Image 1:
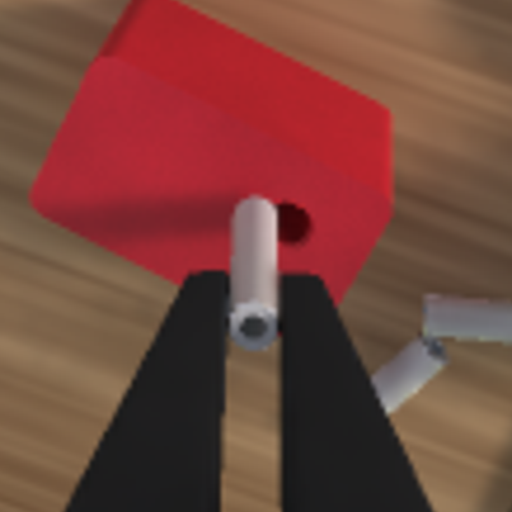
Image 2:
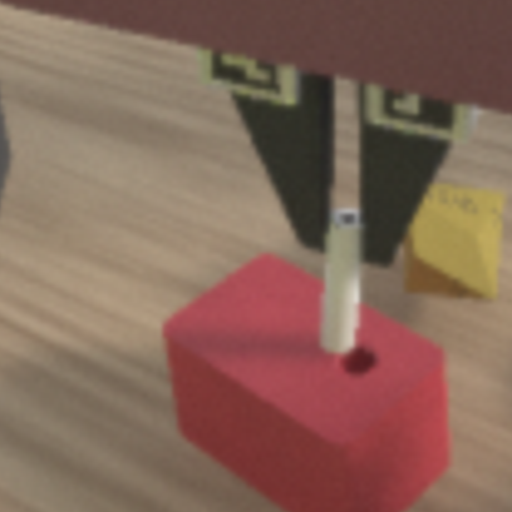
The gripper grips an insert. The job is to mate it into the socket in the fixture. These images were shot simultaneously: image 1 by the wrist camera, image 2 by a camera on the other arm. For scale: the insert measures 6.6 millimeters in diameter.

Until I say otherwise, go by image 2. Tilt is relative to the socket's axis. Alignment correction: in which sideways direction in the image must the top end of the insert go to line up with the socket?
Left

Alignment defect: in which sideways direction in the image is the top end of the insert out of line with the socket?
Right

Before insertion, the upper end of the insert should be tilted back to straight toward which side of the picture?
Left

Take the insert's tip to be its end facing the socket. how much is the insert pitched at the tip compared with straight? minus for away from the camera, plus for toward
+3°

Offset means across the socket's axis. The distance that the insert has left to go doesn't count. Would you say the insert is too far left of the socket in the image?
Yes

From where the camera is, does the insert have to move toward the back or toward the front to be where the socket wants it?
front
